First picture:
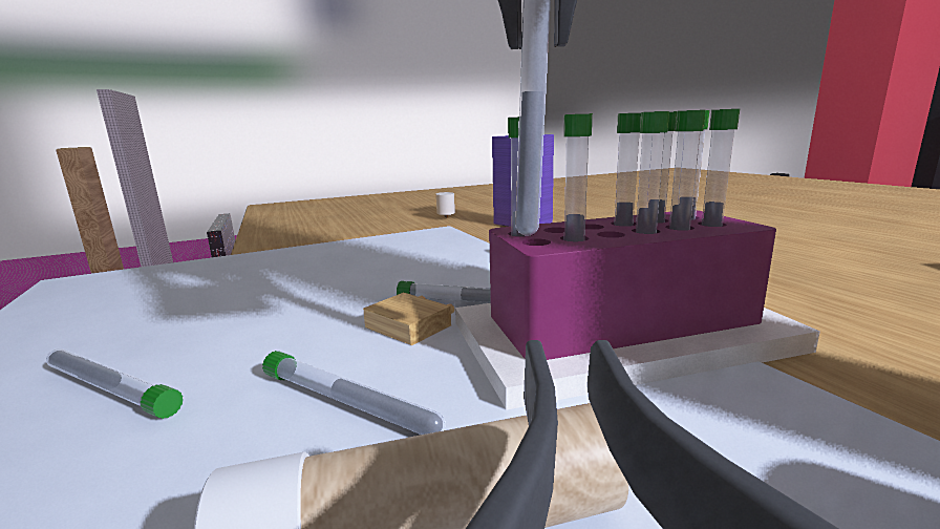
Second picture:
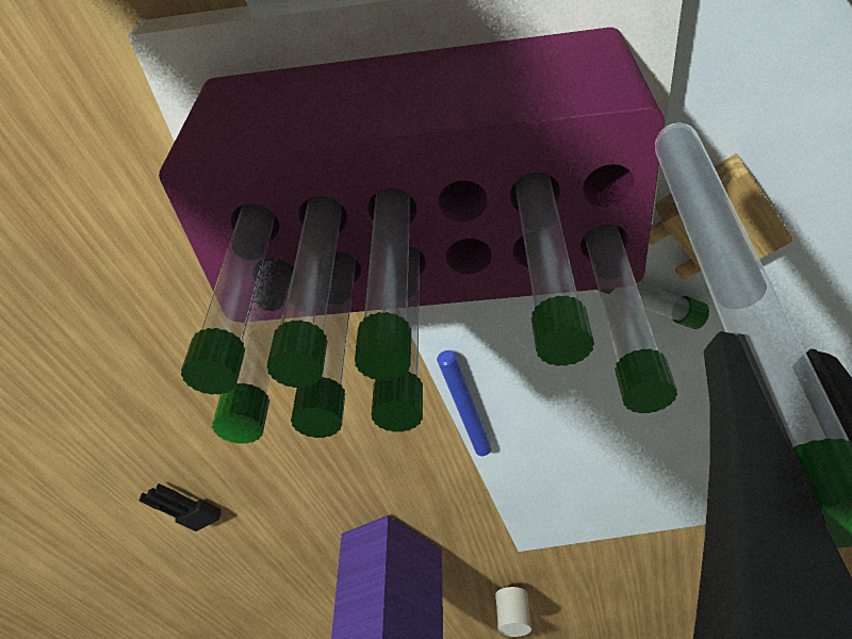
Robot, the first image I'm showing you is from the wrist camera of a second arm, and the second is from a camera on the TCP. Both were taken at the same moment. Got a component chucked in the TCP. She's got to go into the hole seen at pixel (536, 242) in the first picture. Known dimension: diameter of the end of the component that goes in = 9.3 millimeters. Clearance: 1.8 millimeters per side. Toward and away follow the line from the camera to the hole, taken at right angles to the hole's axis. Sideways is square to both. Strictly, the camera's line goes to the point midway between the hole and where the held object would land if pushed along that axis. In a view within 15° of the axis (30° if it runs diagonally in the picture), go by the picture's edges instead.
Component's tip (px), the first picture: (526, 235)
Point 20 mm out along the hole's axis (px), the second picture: (624, 234)
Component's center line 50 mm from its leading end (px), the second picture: (736, 279)
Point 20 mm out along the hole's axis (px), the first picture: (536, 197)
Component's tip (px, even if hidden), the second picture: (672, 134)
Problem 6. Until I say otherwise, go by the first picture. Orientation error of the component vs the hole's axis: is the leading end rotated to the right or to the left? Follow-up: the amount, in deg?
Left, 2°
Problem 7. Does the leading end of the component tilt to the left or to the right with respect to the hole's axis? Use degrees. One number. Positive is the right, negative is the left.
-2
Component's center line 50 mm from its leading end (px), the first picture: (532, 101)
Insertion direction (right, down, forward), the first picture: [0.04, 0.96, 0.29]
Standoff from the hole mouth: 8 mm
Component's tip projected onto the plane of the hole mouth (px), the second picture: (663, 116)
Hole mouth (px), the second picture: (608, 186)
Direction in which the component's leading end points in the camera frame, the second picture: [0.04, -0.70, 0.72]
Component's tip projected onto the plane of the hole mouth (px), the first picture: (526, 254)
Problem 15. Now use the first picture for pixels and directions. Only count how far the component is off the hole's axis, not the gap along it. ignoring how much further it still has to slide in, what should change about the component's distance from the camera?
make it farther
